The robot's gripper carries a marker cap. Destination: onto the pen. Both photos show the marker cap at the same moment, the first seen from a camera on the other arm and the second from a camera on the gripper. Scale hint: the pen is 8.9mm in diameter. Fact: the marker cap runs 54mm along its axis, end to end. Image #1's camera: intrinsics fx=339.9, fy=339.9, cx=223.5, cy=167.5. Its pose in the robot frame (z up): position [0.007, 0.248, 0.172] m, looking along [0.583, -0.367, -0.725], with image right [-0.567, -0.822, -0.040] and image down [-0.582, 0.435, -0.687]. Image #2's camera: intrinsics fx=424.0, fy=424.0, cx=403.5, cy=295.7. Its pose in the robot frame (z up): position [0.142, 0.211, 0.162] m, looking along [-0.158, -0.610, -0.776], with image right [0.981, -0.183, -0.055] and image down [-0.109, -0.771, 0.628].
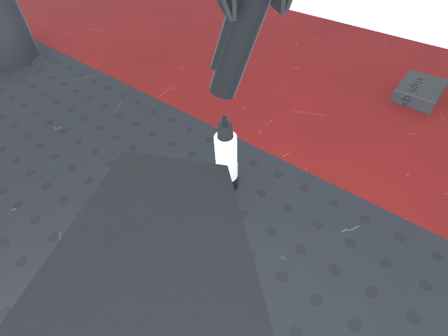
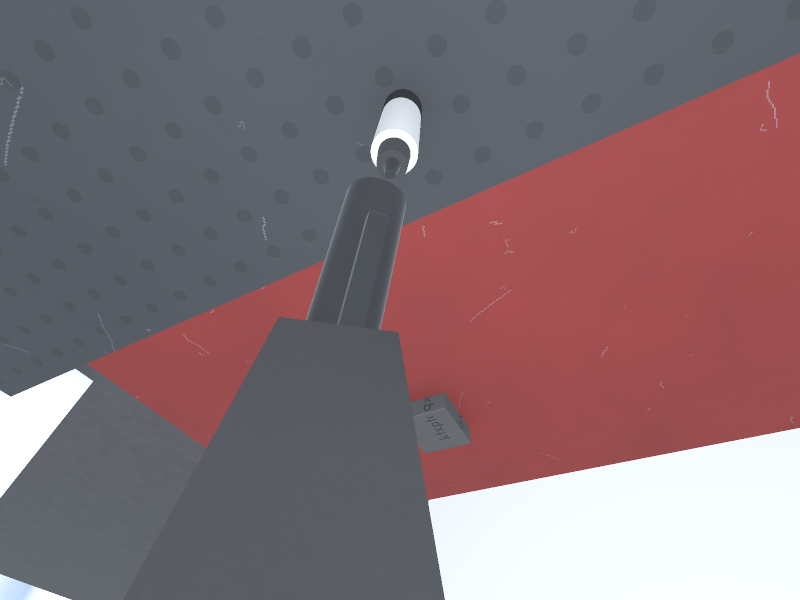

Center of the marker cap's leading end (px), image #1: [221, 91]
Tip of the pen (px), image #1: [224, 117]
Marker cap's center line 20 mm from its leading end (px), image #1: [235, 54]
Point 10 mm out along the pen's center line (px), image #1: [223, 101]
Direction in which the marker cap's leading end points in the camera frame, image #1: [-0.29, 0.68, 0.67]
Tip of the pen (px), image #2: [390, 173]
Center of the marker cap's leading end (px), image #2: [376, 199]
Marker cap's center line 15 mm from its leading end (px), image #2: [362, 254]
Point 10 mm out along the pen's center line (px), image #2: [386, 191]
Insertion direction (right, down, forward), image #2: [0.06, -0.63, 0.78]
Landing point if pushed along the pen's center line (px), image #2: [383, 168]
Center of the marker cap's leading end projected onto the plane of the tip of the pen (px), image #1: [223, 119]
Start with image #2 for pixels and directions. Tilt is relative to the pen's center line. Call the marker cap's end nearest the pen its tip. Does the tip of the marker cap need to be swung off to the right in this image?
No.
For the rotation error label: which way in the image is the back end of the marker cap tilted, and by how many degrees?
Left, 2°
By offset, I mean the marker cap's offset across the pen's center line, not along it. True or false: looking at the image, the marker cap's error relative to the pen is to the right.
False
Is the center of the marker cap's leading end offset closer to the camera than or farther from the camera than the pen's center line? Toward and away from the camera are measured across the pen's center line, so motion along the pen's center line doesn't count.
Closer
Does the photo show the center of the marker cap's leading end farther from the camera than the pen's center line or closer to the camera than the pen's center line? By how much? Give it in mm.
1 mm closer
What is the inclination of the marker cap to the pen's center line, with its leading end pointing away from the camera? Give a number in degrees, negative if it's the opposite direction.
-19
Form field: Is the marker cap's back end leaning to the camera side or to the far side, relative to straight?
The back end leans 19° to the far side.
